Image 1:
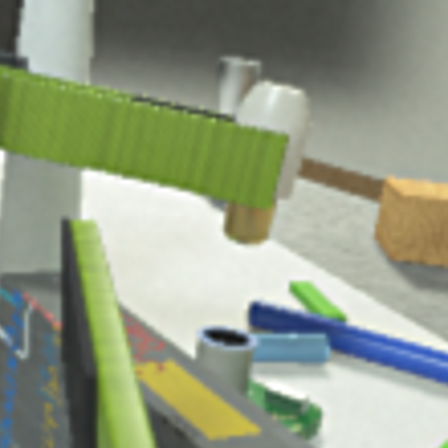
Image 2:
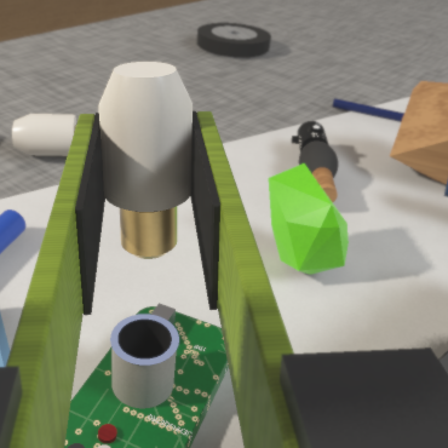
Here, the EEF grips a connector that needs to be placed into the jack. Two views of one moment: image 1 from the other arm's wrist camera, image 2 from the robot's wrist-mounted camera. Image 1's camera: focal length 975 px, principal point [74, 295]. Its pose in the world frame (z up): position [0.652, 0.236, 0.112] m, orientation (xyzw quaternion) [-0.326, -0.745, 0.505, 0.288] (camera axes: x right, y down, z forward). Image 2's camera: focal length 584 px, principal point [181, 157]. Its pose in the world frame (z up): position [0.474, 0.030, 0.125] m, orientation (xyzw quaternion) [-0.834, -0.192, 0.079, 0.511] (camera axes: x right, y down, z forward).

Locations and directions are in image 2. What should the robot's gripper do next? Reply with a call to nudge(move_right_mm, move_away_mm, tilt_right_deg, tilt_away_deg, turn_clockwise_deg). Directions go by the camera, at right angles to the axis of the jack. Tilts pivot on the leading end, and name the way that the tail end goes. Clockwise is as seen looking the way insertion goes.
nudge(0.0, 0.0, 4, -5, 0)
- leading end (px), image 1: [242, 241]
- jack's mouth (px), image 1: [227, 337]
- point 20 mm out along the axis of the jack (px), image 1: [238, 266]
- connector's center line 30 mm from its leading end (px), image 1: [271, 127]
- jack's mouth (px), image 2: [144, 338]
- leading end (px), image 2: [149, 248]
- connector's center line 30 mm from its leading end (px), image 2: [146, 118]
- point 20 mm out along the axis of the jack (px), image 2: [148, 272]
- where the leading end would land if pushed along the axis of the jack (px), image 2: [144, 338]
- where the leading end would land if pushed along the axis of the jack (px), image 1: [227, 337]
